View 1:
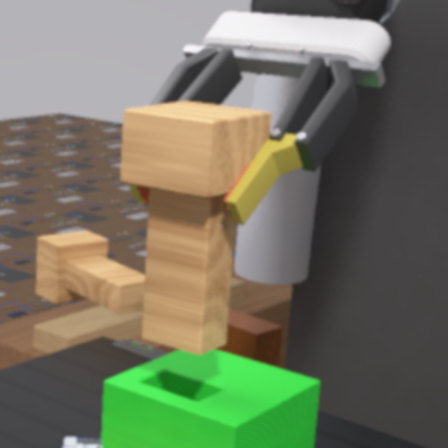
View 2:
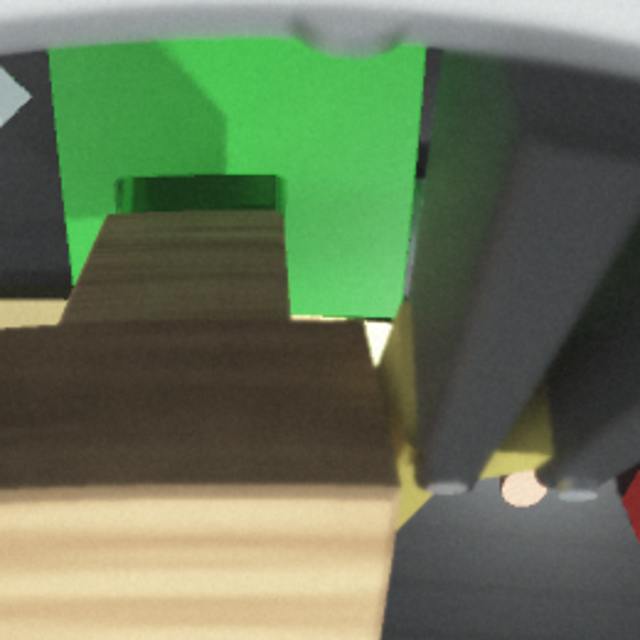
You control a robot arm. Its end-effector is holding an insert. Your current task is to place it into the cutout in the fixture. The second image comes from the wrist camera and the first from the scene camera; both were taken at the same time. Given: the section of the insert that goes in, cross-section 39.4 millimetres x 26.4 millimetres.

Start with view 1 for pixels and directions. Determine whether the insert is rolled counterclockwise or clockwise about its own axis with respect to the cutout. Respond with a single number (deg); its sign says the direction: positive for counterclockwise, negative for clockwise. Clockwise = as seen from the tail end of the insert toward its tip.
0.0
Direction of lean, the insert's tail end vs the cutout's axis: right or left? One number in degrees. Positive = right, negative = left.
-0.1
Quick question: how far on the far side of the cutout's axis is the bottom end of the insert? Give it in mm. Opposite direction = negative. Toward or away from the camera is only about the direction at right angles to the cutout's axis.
-0.1
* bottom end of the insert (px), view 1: [183, 340]
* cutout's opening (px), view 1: [181, 384]
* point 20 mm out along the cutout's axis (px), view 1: [183, 350]
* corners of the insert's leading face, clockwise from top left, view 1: [140, 337], [168, 326], [227, 343], [199, 355]
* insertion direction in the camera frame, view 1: [-0.03, 0.96, 0.28]
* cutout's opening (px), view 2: [201, 225]
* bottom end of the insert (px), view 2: [194, 263]
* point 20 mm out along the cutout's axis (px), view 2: [196, 253]
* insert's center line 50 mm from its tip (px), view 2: [179, 364]
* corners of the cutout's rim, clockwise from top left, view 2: [117, 179], [282, 176], [280, 273], [125, 276]
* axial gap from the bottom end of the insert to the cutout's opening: 26.1 mm
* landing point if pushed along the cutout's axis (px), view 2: [200, 226]
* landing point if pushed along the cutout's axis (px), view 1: [180, 384]
